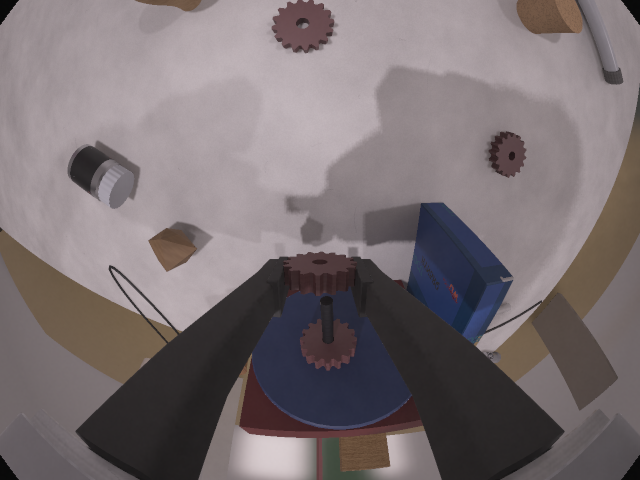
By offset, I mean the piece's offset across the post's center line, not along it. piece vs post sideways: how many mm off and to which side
3 mm, left
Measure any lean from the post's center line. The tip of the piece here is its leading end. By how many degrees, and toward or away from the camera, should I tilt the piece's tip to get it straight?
18 degrees, away from the camera.
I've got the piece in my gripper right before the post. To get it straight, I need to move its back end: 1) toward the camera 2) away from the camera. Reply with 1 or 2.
1
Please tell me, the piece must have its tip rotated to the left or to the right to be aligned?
To the right.
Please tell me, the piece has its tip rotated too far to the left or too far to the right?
Too far to the left.
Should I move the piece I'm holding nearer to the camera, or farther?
I should move it nearer.
